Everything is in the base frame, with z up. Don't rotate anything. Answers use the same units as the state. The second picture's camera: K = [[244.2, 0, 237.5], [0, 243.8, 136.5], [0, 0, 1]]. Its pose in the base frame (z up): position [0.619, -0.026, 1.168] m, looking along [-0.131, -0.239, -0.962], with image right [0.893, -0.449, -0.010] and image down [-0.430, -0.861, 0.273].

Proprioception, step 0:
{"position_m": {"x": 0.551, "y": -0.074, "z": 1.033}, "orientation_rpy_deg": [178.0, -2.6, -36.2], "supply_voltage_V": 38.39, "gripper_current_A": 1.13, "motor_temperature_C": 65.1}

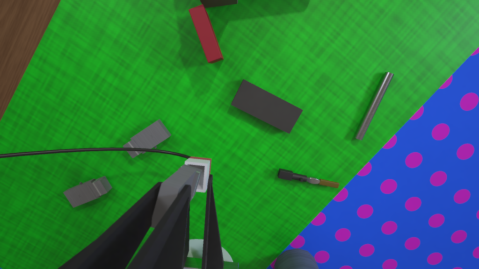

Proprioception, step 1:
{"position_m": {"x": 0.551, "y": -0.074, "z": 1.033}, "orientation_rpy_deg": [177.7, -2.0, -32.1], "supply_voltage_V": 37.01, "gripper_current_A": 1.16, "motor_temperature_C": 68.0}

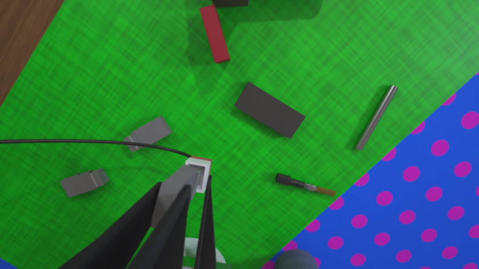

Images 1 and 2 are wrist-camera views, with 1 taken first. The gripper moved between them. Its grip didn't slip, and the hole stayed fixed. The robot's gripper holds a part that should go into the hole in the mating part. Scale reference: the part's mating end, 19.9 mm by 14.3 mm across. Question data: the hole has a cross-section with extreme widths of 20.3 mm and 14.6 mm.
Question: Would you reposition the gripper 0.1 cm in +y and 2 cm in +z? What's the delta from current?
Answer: {"x": 0.000, "y": 0.001, "z": 0.020}
